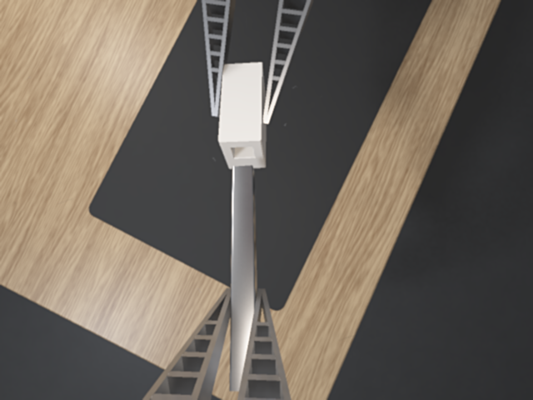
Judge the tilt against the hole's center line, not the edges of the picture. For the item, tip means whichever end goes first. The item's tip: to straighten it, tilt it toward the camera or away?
Toward, by 5.4°.
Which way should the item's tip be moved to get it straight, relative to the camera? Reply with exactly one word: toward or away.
toward
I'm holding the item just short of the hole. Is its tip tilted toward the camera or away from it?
Away from the camera.
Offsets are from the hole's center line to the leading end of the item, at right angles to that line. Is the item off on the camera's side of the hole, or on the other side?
the camera's side
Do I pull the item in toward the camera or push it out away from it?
Push it out away from the camera, 2.6 mm.
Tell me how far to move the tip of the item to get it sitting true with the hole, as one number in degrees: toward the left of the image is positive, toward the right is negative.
-1.6°
